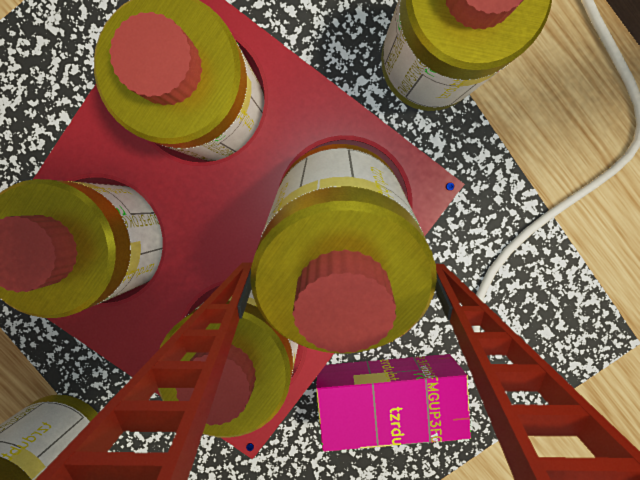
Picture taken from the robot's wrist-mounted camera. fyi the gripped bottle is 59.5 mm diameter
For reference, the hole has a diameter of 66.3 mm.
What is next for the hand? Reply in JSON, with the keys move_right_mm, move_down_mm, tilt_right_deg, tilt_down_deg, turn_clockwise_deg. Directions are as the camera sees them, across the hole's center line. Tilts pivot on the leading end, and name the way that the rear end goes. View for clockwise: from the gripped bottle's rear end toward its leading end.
{"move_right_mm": 3.2, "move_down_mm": 0.3, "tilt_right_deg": 1, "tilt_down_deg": -23, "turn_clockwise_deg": 0}

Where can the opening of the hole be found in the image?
[344, 204]

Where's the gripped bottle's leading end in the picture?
[339, 204]

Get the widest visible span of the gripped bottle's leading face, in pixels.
114 px

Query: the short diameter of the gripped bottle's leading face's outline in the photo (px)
105 px

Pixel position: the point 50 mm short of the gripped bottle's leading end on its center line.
[341, 258]

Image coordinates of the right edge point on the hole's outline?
[408, 204]

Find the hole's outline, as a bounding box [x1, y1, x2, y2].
[280, 139, 408, 267]

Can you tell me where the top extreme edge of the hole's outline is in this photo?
[344, 139]

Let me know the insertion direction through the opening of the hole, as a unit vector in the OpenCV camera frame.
[0.00, -0.09, 1.00]

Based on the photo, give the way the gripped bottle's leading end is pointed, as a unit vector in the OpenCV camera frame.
[0.01, -0.48, 0.88]

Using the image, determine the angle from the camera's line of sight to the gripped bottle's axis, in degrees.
23°

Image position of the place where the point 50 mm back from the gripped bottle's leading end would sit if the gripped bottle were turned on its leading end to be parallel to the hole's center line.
[344, 204]

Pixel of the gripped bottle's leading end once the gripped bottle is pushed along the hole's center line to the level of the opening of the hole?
[338, 204]

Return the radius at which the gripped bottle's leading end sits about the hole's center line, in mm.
3.2 mm
